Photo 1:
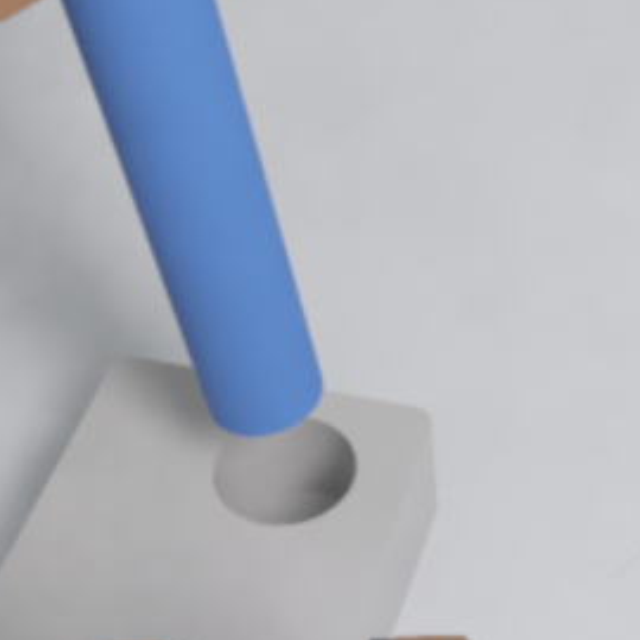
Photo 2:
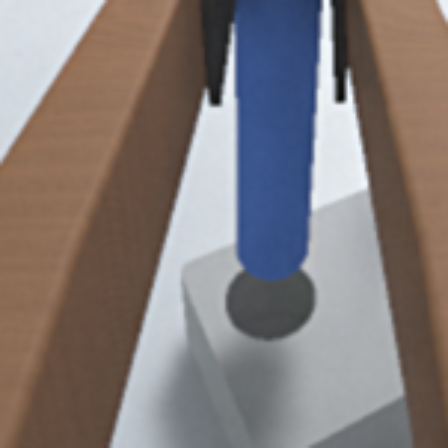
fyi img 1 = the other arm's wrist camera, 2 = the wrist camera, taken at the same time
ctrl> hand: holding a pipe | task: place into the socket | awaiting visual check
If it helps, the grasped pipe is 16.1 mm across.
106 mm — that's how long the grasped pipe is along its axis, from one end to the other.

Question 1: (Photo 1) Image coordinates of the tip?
(265, 393)
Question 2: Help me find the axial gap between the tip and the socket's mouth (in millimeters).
16 mm
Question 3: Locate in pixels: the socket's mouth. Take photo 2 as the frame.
(270, 298)
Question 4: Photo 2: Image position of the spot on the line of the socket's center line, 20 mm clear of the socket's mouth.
(268, 231)
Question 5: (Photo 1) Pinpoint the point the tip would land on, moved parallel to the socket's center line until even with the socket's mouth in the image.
(279, 471)
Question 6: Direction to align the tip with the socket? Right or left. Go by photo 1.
Right
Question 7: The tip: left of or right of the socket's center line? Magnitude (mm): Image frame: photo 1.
Left, 1 mm
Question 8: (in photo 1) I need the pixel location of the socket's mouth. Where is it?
(284, 469)
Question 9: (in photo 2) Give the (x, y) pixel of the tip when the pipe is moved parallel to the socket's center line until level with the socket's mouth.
(274, 299)
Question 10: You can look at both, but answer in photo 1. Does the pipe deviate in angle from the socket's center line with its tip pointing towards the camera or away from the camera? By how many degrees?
Towards, 3°
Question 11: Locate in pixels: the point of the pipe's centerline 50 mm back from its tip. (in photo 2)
(277, 73)
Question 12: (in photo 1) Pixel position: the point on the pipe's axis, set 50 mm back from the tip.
(165, 83)
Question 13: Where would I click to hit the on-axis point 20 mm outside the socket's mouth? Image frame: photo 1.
(268, 371)
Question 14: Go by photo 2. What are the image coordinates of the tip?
(272, 245)
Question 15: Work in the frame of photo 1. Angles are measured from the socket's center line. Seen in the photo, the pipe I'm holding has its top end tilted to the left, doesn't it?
Yes
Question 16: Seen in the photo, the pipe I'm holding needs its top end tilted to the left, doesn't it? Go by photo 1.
No
